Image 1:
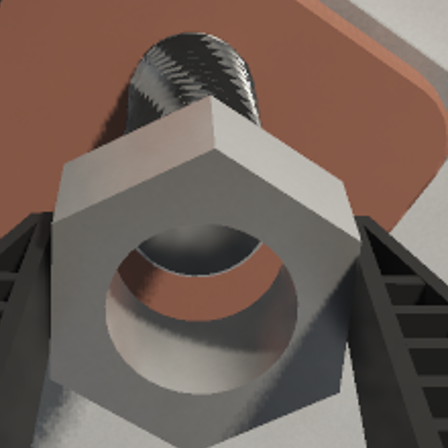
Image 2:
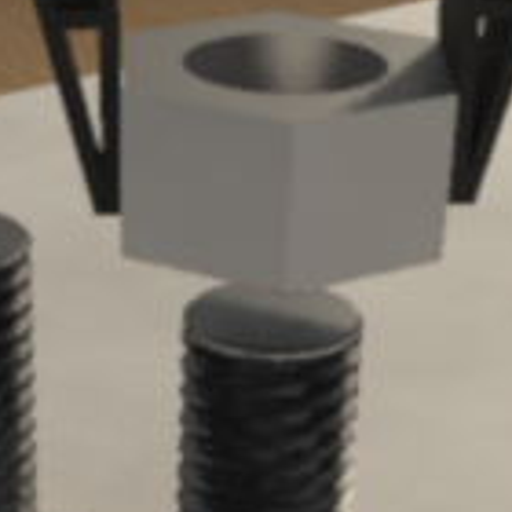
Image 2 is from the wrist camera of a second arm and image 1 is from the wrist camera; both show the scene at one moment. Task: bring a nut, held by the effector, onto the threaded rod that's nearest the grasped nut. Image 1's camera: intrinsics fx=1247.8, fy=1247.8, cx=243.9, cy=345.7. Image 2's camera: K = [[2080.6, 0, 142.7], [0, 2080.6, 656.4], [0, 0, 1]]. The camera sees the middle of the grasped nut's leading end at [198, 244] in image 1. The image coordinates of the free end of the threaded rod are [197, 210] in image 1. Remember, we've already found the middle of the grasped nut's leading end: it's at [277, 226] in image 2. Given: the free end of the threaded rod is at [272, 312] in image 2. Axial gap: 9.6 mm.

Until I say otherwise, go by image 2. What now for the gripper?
It's lined up and straight, so guide it straight on.
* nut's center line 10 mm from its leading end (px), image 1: [200, 282]
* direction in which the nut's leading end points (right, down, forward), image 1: [-0.05, -0.49, 0.87]
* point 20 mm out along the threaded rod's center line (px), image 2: [281, 127]
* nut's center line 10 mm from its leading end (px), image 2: [281, 131]
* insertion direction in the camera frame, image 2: [-0.01, 0.84, 0.54]
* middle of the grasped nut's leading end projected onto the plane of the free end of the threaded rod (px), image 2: [272, 313]
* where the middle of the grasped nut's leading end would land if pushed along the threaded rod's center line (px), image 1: [197, 212]
